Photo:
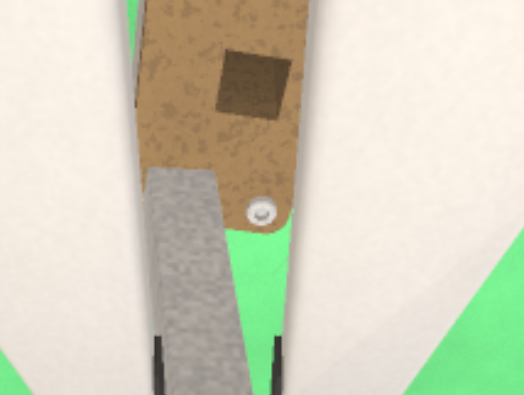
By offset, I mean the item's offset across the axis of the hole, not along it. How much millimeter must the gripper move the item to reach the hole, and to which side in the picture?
11.6 mm to the right
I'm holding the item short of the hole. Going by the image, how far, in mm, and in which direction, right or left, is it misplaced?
11.6 mm, left
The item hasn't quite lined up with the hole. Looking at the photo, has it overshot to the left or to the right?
It has overshot to the left.
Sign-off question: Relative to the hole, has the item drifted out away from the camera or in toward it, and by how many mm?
Out away from the camera, 2.4 mm
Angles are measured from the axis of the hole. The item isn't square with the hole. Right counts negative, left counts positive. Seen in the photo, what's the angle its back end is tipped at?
-6°
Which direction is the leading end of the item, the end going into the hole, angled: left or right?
left
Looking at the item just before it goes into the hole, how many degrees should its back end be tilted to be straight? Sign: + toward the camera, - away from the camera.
+2°
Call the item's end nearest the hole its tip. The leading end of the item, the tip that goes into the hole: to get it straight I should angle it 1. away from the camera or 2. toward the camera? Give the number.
1
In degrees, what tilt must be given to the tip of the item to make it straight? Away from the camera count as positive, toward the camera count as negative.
+2°
